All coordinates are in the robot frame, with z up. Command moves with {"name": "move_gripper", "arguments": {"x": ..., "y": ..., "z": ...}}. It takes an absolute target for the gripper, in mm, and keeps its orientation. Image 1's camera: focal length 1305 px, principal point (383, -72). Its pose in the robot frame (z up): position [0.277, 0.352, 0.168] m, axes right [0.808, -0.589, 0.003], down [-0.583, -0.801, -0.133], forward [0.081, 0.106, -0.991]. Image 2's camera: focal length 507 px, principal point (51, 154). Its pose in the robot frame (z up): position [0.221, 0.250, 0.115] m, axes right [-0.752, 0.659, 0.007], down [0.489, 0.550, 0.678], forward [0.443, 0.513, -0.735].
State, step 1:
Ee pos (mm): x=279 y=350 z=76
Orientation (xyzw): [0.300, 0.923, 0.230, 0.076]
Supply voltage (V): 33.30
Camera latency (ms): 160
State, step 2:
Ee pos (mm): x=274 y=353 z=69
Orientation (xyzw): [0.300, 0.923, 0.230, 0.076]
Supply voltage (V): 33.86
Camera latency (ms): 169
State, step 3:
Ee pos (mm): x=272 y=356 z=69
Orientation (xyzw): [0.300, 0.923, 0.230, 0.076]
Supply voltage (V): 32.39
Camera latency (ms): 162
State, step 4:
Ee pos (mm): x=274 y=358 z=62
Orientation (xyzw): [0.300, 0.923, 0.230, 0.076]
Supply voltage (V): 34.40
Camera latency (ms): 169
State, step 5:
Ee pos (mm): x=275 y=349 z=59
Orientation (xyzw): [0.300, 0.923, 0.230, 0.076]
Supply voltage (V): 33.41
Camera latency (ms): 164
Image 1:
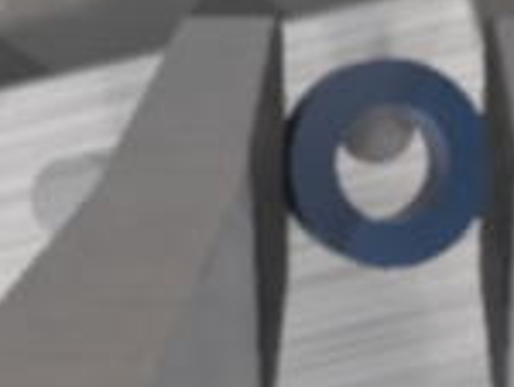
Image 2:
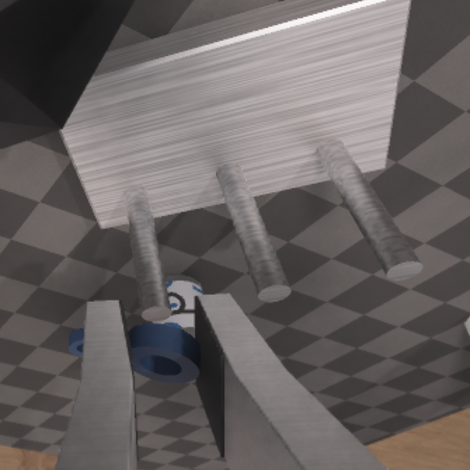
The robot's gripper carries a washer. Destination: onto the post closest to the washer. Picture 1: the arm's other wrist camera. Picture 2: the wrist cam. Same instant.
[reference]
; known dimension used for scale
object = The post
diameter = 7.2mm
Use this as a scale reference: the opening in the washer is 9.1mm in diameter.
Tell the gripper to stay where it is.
{"name": "move_gripper", "arguments": {"x": 275, "y": 349, "z": 59}}
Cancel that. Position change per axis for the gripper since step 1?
x=-4 y=-1 z=-17
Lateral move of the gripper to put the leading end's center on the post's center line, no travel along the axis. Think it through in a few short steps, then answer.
Now at x=275 y=349 z=59
Move by x=2 y=2 z=0
x: 275 + 2 = 277
y: 349 + 2 = 351
z: 59 + 0 = 59
Answer: {"name": "move_gripper", "arguments": {"x": 277, "y": 351, "z": 59}}
